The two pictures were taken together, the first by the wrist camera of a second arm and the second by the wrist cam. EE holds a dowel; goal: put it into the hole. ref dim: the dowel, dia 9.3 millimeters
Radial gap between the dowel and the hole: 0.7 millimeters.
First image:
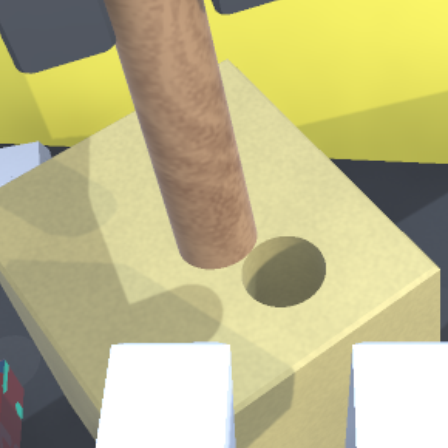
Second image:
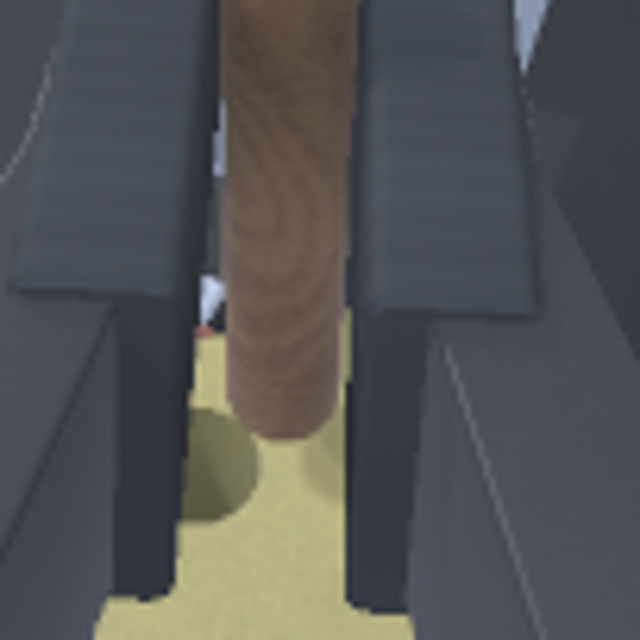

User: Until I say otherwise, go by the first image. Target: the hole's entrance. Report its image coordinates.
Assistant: (283, 270)
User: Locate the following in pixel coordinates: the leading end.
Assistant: (218, 243)
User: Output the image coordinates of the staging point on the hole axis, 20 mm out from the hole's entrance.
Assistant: (264, 172)
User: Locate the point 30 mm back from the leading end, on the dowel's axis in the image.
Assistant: (162, 35)
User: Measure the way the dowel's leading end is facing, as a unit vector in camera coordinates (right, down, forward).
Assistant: [0.08, 0.71, 0.69]
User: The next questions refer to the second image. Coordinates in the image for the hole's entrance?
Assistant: (197, 465)
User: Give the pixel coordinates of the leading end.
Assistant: (283, 389)
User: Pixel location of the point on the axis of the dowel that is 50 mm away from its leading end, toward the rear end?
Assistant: (289, 10)
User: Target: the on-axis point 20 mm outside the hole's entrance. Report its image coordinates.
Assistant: (199, 306)
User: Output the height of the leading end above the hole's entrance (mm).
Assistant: 10.1 mm
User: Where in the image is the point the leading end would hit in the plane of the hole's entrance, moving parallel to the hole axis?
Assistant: (279, 467)
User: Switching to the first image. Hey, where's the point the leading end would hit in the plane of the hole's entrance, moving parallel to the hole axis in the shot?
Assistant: (231, 289)
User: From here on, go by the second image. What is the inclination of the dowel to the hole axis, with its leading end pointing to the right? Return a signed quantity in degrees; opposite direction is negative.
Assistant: 1
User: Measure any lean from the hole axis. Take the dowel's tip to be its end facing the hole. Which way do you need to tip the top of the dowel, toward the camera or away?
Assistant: away
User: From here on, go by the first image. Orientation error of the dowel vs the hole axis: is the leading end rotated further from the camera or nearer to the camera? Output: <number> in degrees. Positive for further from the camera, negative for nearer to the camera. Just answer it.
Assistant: -9
